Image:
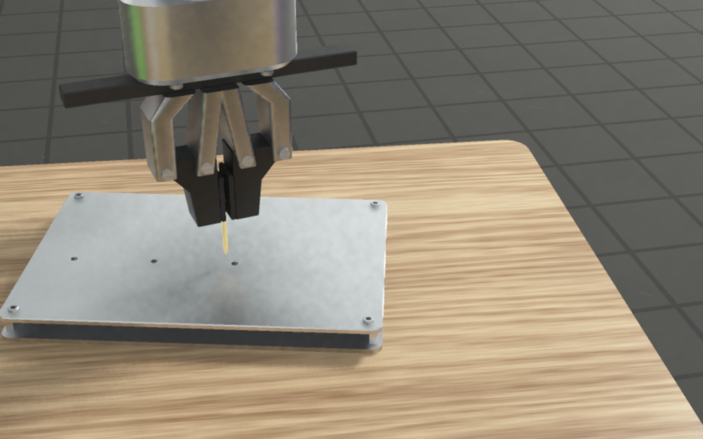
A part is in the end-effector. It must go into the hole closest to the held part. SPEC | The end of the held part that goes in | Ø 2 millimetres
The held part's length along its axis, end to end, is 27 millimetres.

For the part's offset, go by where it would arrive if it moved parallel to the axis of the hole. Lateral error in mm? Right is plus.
-3.3 mm
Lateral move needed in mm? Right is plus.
3.3 mm
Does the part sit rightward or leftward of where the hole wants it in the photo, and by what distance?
Leftward, 3.3 mm
